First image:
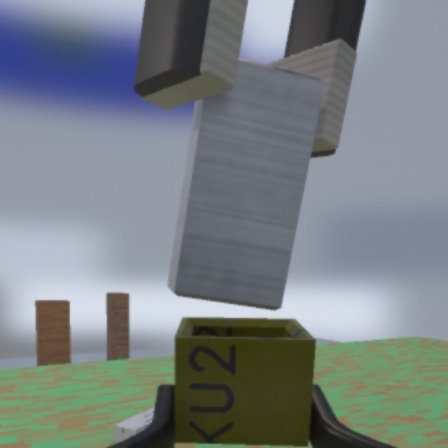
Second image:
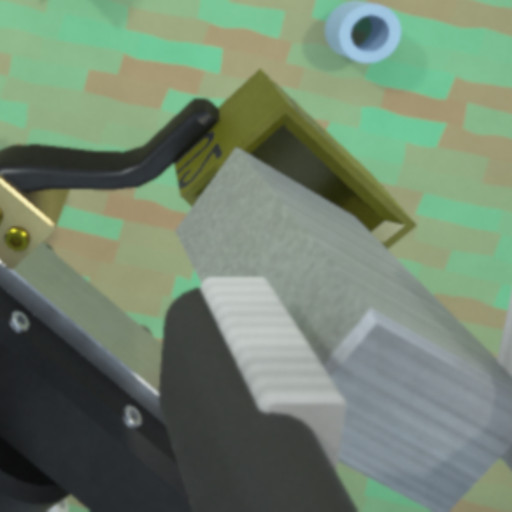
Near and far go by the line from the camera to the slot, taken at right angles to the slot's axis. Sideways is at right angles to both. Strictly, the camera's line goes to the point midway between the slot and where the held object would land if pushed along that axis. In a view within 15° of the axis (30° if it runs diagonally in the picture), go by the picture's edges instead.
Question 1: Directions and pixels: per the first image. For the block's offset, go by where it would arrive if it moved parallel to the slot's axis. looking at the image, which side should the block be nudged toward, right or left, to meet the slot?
right
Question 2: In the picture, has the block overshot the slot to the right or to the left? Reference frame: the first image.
It has overshot to the left.
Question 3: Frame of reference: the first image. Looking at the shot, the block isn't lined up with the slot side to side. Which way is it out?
Left
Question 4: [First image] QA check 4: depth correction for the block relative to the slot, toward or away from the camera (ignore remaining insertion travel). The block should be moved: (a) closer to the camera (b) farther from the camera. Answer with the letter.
b
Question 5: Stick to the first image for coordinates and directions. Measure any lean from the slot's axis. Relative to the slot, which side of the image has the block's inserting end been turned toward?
Left
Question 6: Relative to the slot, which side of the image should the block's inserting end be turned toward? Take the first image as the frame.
Right
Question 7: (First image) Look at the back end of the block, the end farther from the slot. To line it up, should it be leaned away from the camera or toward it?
Toward it
